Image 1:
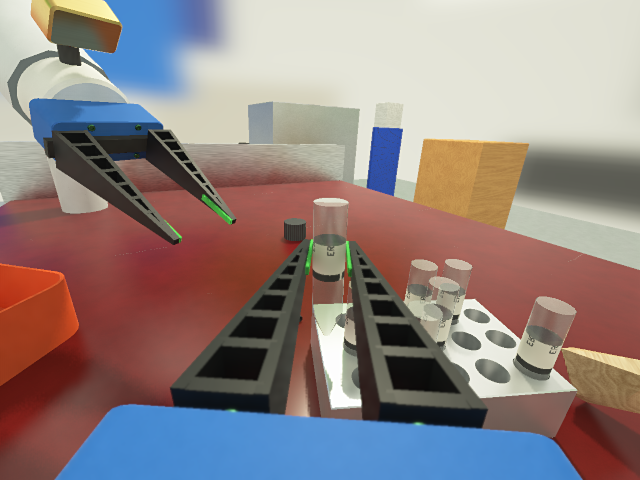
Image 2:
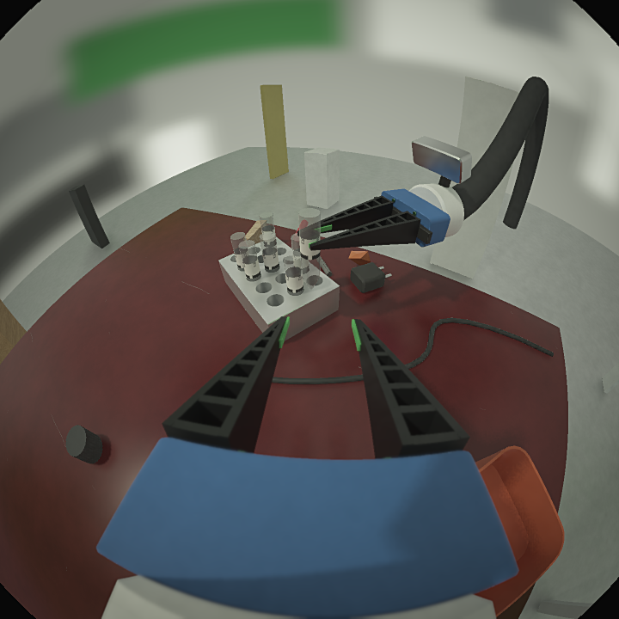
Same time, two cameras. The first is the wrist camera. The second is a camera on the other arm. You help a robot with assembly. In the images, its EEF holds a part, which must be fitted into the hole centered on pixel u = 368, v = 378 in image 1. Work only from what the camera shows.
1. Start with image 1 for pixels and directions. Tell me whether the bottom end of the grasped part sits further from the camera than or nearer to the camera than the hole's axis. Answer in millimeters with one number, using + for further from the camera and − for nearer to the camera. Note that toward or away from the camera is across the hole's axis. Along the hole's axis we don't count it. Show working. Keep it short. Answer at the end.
Image 1: tip at [326, 333], hole at [368, 378]
Image 2: tip at [311, 287], hole at [314, 280]
Let g be the gap along the axis, d the offset away from image 1's camera, and s the offset to the right in image 1
s ≈ -28.3 mm
In image 1 it looks 19.4 mm out along the axis: 0.69 g + 0.72 d + 0.08 s = 19.4
In image 2 it looks -7.5 mm out along the axis: 0.77 g - 0.21 d + 0.61 s = -7.5
Solving: g = 16.6 mm, d = 14.2 mm
=> 14.2
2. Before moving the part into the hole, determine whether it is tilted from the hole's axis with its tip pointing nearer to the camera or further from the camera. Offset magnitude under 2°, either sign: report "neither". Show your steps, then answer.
Tip at [326, 333]
50 mm back along its center line: [328, 264]
If it were straight, that would be at [330, 264]
The difference has a component of 0.4 px nearer to the camera
At about 0.78 px/mm, that's 0.4 / 0.78 = 0.5 mm
Its upper end leans asin(0.5 / 50) = 1° that way, so its tip points further from the camera
=> neither
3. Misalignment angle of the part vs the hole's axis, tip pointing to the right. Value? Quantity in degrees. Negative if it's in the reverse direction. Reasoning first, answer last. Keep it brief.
Tip at [326, 333]
50 mm back along its center line: [328, 264]
If it were straight, that would be at [330, 264]
The difference has a component of 2.1 px to the left
At about 1.71 px/mm, that's 2.1 / 1.71 = 1.2 mm
Its upper end leans asin(1.2 / 50) = 1° that way, so its tip points to the right
=> 1
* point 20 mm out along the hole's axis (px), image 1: [371, 352]
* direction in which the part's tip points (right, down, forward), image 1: [-0.01, 0.94, 0.35]
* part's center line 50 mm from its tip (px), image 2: [310, 248]
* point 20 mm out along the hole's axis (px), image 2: [314, 267]
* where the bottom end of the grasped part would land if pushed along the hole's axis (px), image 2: [311, 298]
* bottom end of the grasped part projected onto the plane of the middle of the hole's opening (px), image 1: [324, 353]
